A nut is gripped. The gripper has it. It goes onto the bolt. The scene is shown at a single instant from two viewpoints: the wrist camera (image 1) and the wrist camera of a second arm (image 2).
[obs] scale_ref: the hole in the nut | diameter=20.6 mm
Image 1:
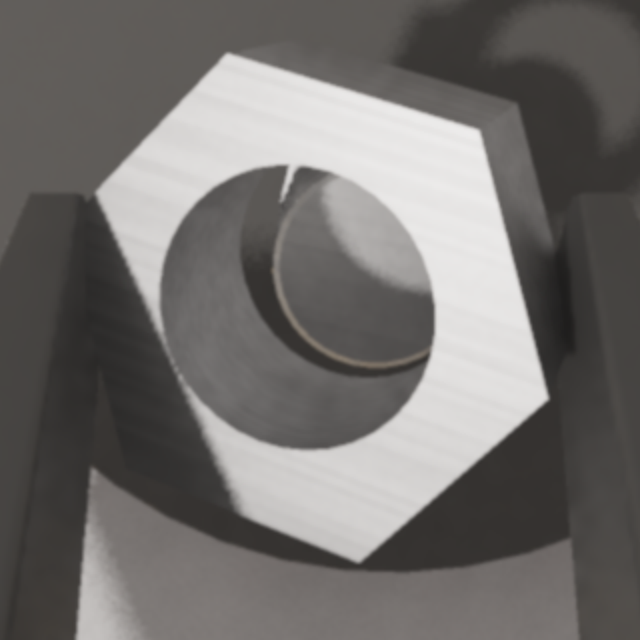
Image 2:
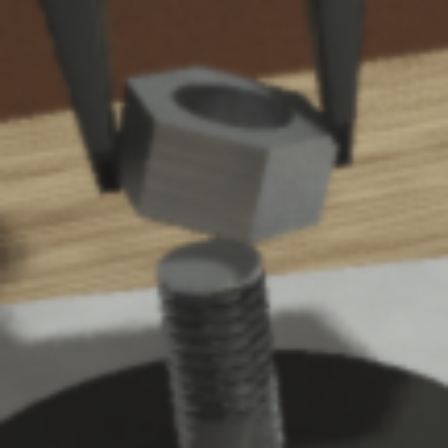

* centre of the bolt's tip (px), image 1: (376, 267)
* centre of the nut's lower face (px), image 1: (357, 255)
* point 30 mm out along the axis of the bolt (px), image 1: (391, 358)
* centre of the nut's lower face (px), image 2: (213, 198)
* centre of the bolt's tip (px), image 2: (208, 262)
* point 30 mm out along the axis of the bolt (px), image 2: (190, 104)
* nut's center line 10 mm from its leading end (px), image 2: (224, 144)
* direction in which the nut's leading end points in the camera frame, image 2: [-0.24, 0.89, 0.39]
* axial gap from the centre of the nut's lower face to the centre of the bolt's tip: 14 mm
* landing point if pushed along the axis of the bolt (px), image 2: (221, 271)
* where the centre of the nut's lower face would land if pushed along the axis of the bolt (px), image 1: (354, 224)
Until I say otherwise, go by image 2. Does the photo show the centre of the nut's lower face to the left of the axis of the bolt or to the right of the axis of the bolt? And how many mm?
2 mm right
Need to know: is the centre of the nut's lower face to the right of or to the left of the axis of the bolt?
right
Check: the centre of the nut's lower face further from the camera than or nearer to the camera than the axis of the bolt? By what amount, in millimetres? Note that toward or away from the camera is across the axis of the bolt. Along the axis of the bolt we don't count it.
4 mm nearer
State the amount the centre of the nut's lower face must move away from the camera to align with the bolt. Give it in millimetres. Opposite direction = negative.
+4
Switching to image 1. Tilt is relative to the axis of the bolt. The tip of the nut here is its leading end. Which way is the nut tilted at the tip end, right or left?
Right
